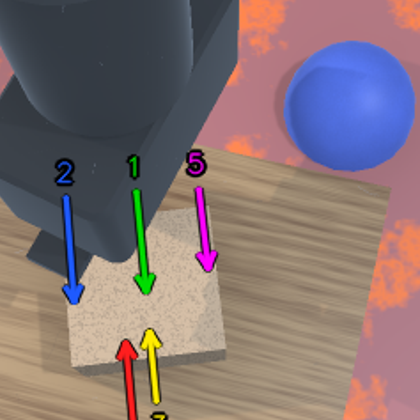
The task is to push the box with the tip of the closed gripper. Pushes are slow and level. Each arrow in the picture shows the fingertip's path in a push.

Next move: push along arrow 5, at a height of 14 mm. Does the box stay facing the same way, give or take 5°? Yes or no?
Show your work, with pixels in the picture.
The push goes from (198, 189) to (208, 268).
In the picture, it goes mostly down.
The center of mass is at (145, 293).
The push's line passes right of the center of mass.
Pushing down, right of the center of mass, turns it clockwise.
Answer: No
